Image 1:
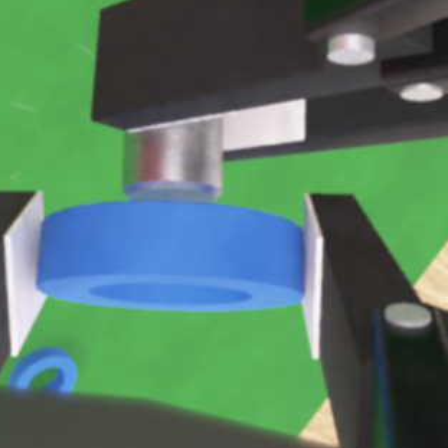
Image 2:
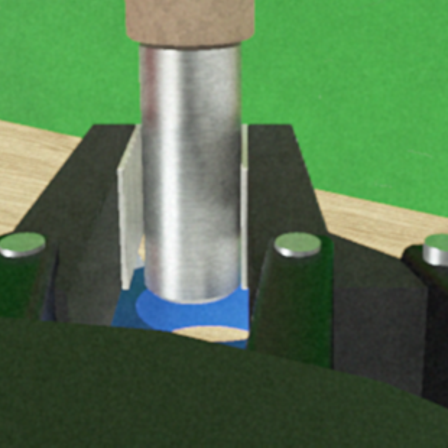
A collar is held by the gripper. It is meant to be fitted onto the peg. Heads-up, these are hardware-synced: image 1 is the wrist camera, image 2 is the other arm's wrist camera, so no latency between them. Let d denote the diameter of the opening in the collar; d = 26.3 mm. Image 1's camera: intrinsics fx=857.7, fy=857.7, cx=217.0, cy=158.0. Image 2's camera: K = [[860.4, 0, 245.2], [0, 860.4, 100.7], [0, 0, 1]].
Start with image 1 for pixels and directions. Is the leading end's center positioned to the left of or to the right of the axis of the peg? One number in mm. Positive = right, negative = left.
0

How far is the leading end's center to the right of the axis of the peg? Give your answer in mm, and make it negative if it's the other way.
0

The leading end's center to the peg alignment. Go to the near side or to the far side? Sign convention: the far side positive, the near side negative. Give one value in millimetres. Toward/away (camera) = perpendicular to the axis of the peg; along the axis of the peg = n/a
-4

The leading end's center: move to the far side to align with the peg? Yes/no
No

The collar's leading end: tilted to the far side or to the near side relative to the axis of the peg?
Far side

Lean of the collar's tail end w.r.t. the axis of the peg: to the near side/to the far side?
Near side
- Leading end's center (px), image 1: (173, 230)
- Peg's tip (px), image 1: (171, 198)
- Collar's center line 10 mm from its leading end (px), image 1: (171, 291)
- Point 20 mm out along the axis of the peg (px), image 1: (168, 324)
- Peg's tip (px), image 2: (193, 285)
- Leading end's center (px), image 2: (213, 304)
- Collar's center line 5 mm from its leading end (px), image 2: (212, 331)
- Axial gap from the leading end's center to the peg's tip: 5 mm
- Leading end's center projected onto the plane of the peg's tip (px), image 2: (213, 279)
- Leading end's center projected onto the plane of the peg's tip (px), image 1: (174, 202)
